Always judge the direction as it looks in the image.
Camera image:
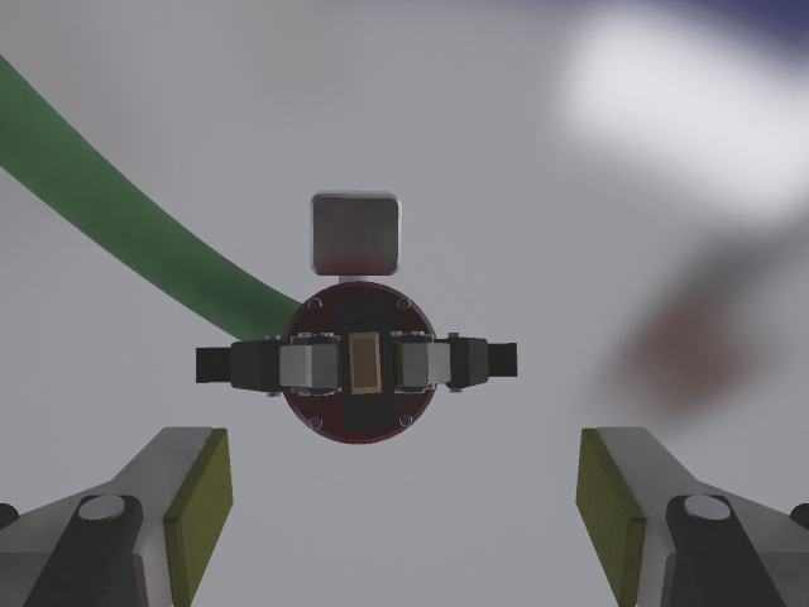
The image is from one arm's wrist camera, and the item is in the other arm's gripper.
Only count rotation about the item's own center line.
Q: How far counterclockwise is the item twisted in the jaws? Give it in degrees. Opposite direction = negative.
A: 2
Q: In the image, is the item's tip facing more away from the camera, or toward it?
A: Toward
